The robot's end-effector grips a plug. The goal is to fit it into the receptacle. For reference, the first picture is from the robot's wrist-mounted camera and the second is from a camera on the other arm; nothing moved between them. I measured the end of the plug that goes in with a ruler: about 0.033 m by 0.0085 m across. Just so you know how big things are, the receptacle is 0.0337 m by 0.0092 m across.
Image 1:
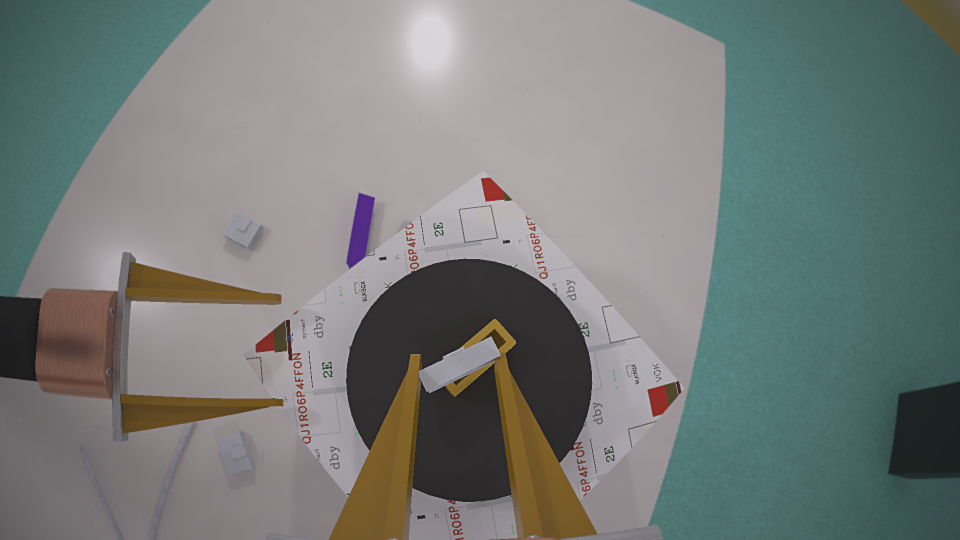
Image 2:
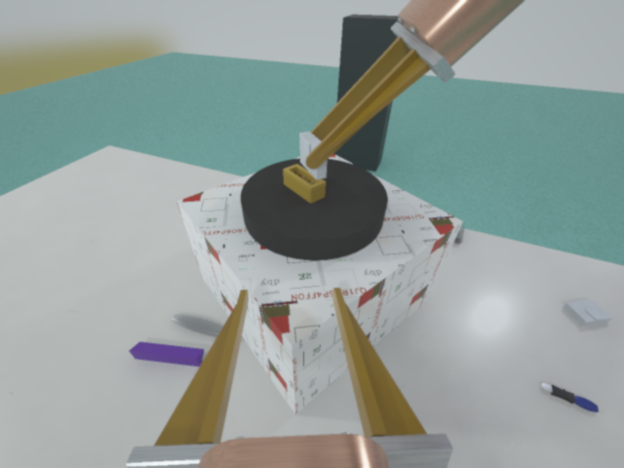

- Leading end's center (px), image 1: (457, 370)
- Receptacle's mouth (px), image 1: (475, 356)
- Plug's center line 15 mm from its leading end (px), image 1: (458, 366)
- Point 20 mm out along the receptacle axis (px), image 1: (478, 350)
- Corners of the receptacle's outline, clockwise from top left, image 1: (443, 371), (494, 328), (506, 341), (456, 385)
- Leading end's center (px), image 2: (312, 169)
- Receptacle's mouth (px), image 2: (303, 175)
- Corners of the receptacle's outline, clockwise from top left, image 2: (288, 169), (296, 166), (319, 181), (311, 184)
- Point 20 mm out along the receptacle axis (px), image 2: (303, 154)
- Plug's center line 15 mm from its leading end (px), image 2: (312, 153)
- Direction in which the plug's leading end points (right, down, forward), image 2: [0.00, 0.76, 0.66]
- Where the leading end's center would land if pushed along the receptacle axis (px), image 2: (312, 181)
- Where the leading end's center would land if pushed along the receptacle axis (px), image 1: (456, 372)

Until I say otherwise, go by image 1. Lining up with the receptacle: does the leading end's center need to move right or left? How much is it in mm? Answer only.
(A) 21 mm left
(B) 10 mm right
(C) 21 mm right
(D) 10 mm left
B

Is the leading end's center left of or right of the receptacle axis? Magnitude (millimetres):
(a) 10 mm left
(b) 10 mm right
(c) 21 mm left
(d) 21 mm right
a

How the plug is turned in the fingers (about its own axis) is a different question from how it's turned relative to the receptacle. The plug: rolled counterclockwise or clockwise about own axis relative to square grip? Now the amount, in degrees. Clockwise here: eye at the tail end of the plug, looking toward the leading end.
Counterclockwise, 25°

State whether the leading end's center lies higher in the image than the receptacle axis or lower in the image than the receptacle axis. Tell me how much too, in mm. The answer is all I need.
Lower, 8 mm

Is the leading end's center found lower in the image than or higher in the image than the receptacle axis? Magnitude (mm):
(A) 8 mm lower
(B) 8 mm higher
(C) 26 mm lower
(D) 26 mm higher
A

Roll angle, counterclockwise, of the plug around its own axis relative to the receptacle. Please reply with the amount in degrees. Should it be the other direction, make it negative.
-14

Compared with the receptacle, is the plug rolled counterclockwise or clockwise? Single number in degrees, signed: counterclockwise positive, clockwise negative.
-14

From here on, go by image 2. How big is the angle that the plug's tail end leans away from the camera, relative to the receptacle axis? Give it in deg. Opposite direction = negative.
0

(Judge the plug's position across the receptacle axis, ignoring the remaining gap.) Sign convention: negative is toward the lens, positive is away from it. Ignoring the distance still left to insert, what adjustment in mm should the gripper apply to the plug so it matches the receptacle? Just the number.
10

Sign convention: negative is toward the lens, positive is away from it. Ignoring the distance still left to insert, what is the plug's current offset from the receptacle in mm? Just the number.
-10

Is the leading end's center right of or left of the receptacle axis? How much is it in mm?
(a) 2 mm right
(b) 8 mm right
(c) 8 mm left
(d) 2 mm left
b

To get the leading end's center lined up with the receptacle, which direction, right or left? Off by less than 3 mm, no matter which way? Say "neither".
Left
